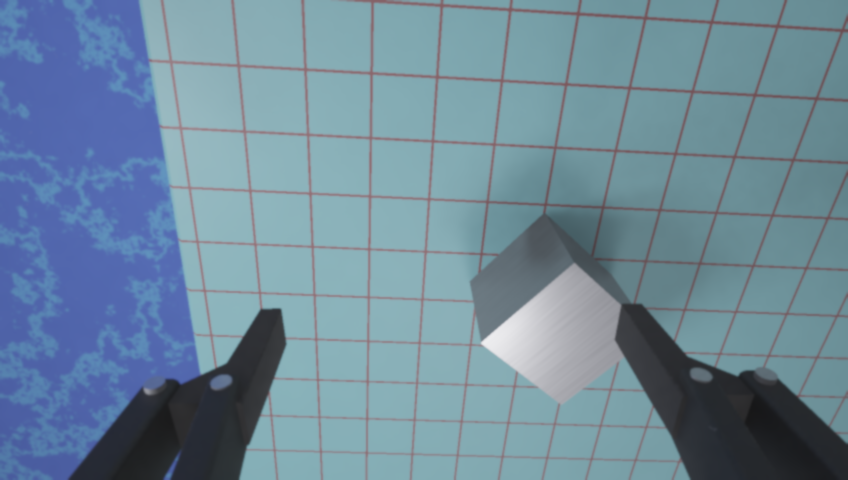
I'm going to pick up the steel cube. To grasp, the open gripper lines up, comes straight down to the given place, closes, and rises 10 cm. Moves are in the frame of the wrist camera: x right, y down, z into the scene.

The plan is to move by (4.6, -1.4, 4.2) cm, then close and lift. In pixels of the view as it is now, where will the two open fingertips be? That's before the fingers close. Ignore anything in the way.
(436, 270) and (697, 267)

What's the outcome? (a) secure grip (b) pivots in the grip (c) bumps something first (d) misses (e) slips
e

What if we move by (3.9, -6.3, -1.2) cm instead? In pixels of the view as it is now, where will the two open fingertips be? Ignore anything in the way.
(414, 104) and (774, 102)

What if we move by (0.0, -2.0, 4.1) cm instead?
(313, 255) and (577, 252)

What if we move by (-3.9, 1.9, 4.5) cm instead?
(213, 358) and (471, 354)

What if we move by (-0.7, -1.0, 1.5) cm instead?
(276, 288) and (579, 284)
